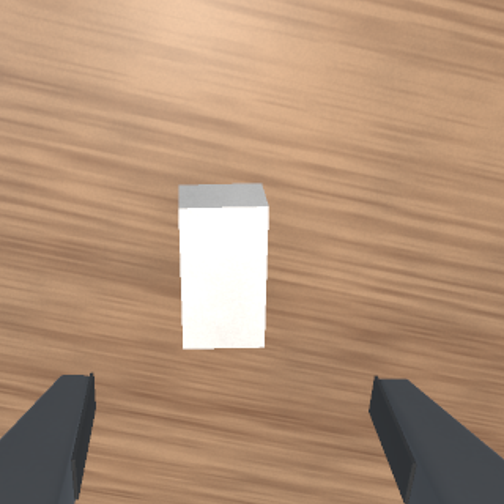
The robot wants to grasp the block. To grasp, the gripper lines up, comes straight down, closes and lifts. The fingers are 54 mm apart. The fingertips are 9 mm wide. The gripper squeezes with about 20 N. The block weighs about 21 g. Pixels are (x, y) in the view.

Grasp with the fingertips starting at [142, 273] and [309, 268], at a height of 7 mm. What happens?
It's held firmly, and lifts cleanly.
